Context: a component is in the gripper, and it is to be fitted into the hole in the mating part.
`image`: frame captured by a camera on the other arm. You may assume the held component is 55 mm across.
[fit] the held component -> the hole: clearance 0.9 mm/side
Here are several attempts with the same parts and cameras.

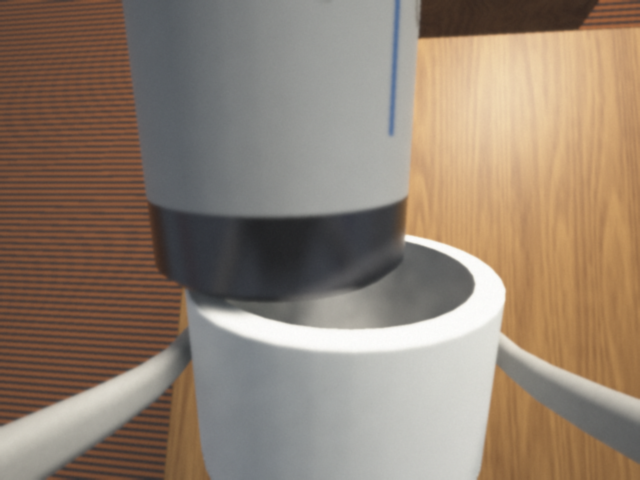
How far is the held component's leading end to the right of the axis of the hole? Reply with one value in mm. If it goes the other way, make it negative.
-14
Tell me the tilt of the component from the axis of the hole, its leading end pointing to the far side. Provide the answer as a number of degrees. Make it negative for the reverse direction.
0
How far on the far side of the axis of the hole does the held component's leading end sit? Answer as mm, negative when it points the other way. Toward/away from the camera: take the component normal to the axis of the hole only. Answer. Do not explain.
3
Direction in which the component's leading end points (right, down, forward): [0.00, 0.96, 0.28]
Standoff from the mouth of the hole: 2 mm

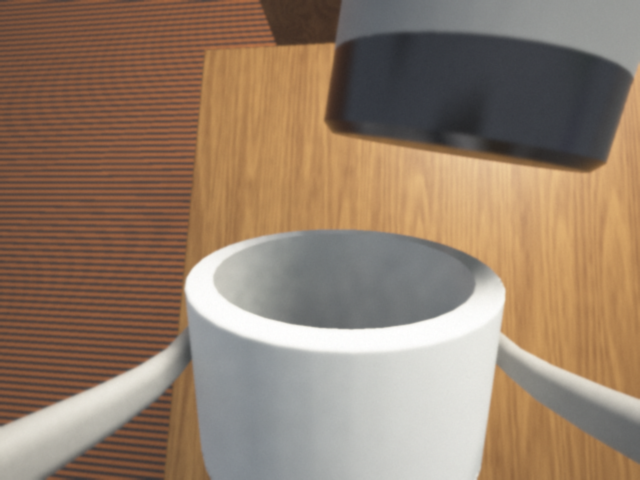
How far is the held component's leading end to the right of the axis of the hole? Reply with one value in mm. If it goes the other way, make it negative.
22
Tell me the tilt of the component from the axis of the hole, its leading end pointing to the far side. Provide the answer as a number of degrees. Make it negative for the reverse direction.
-5
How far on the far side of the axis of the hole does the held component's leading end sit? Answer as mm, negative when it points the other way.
6
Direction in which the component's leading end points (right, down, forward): [-0.16, 0.96, 0.23]
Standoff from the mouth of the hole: 25 mm

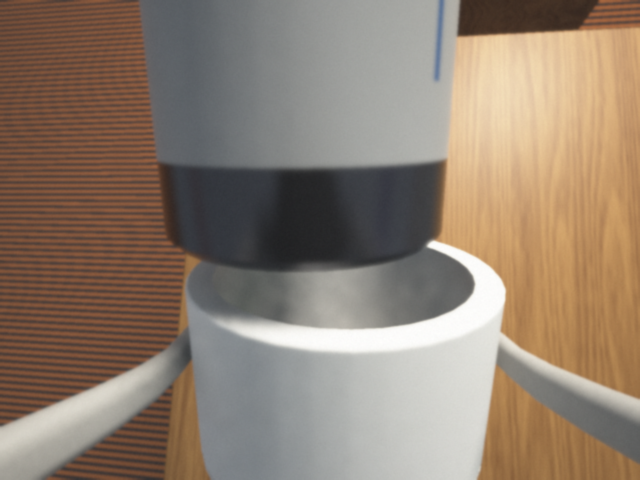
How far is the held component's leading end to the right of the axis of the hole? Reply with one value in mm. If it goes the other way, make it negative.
-8
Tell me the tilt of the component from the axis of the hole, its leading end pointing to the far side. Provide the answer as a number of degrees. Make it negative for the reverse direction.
-1
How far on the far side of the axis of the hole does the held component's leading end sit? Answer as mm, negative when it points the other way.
-4
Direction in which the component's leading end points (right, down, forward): [0.01, 0.97, 0.26]
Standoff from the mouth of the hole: 9 mm

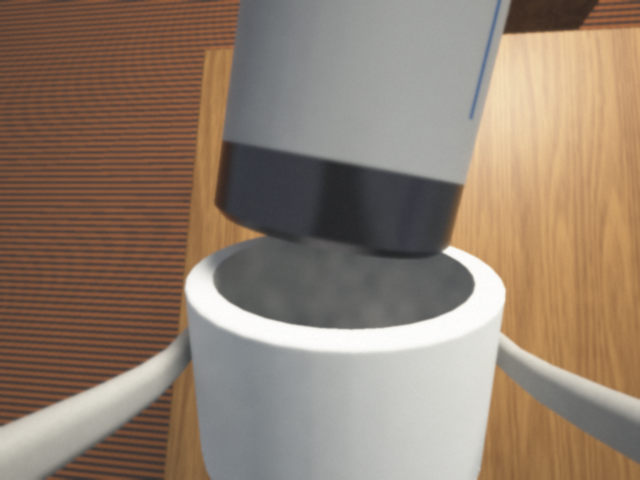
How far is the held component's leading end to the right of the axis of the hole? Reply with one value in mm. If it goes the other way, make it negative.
-3
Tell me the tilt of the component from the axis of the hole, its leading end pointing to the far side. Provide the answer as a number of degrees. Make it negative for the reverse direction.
-6
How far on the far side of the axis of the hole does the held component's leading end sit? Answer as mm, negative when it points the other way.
8
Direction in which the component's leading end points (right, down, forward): [-0.18, 0.97, 0.19]
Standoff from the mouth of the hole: 7 mm

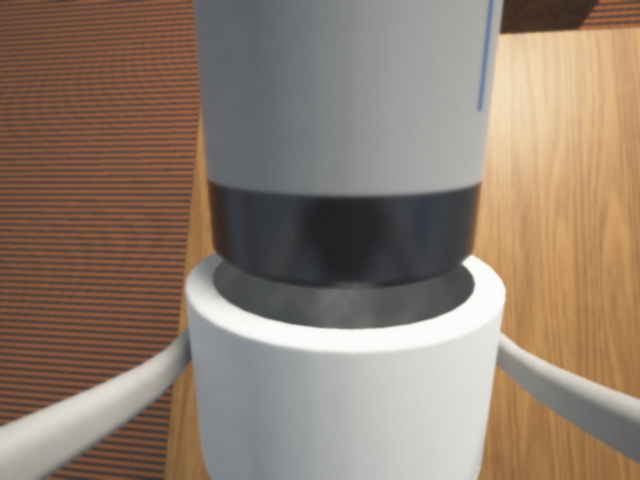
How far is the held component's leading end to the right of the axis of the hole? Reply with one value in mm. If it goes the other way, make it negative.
0
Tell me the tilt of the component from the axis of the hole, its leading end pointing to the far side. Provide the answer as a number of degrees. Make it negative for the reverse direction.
0
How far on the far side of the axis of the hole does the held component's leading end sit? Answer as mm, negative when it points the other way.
0
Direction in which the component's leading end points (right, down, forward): [0.00, 0.96, 0.28]
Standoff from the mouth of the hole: 6 mm

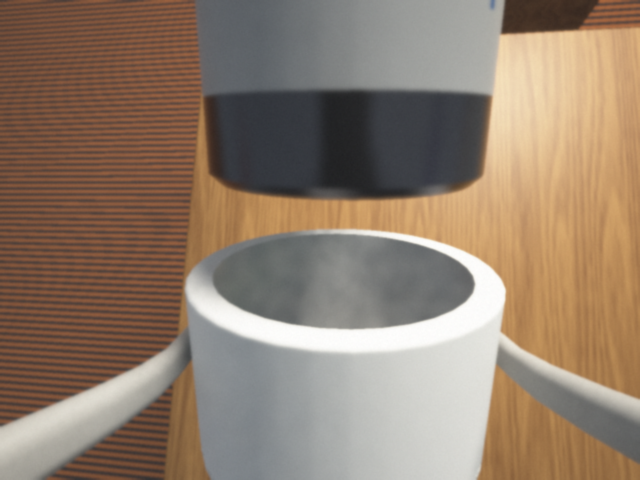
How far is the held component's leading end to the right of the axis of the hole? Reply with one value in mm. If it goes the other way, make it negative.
0
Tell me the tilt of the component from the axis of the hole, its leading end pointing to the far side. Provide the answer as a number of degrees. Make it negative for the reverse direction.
0
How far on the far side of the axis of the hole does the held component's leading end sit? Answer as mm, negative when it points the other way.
0
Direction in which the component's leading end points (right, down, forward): [0.00, 0.96, 0.28]
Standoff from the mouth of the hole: 20 mm

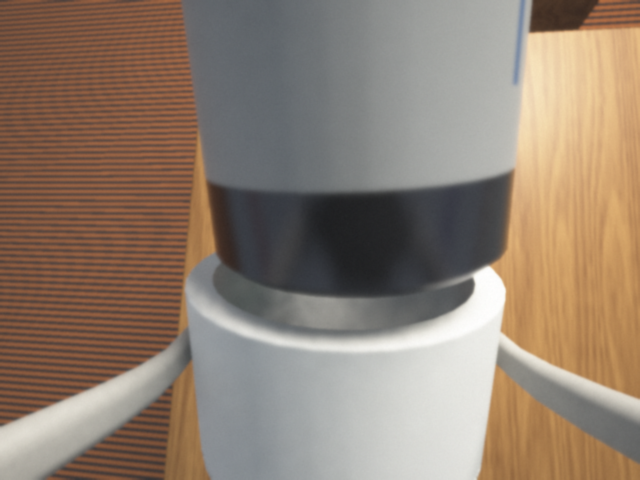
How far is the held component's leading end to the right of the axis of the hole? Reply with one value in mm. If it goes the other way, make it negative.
3
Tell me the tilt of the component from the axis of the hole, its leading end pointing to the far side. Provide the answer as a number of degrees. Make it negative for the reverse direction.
1
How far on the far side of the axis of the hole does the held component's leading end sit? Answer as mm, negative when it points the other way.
-8
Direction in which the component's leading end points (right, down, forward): [0.05, 0.95, 0.30]
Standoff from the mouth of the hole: 8 mm
